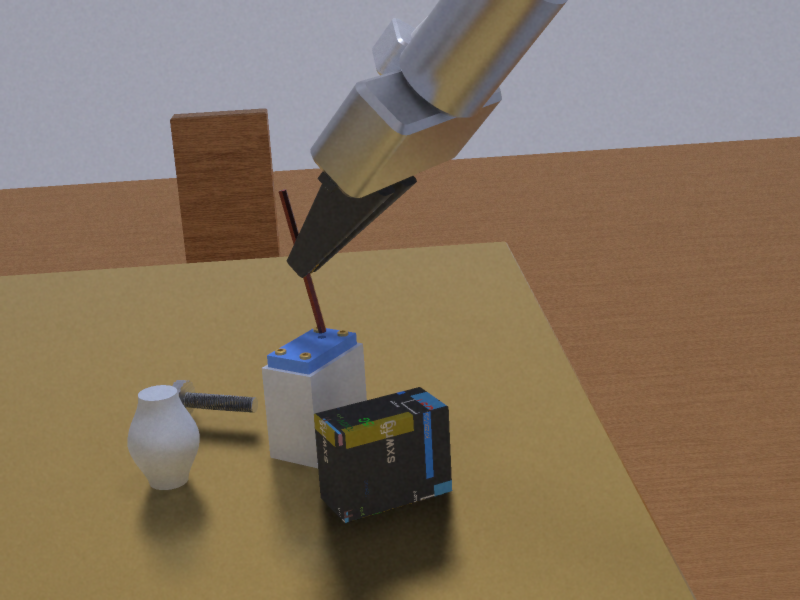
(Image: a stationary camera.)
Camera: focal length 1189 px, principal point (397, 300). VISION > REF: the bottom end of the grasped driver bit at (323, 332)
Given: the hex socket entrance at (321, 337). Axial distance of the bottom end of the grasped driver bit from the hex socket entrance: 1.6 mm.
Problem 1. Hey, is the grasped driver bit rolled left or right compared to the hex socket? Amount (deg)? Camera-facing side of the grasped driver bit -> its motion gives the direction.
Hard to tell from this view: probably between 13° left and 40° right. A closer look or another angle would help.
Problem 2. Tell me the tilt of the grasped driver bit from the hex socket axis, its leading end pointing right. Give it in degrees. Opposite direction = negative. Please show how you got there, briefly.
Leading end at (323, 332)
50 mm back along its center line: (299, 249)
If it were straight, that would be at (316, 248)
The difference has a component of 17.2 px left
At about 1.78 px/mm, that's 17.2 / 1.78 = 9.7 mm
Its upper end leans asin(9.7 / 50) = 11° that way, so its leading end points right
So: 11
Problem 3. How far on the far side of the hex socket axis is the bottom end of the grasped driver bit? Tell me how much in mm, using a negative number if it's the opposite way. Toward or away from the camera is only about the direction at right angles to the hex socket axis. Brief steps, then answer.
Leading end at (323, 332), hex socket at (321, 337)
Gap along the axis ≈ 1.6 mm
Pushed straight in, it lands at (323, 334)
Its miss has a component of 2.1 px farther from the camera
Scale that way ≈ 0.61 px/mm
Offset = 2.1 / 0.61 = 3.4 mm
So: 3.4
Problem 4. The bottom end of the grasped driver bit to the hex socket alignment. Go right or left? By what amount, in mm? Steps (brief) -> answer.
Leading end at (323, 332), hex socket at (321, 337)
Gap along the axis ≈ 1.6 mm
Pushed straight in, it lands at (323, 334)
Its miss has a component of 1.5 px right
Scale that way ≈ 1.75 px/mm
Offset = 1.5 / 1.75 = 0.9 mm
So: 0.9 mm left
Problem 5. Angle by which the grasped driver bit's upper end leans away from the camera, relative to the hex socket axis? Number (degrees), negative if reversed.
9
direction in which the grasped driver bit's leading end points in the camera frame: [0.26, 0.95, 0.19]
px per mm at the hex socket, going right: 1.8
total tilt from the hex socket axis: 14°
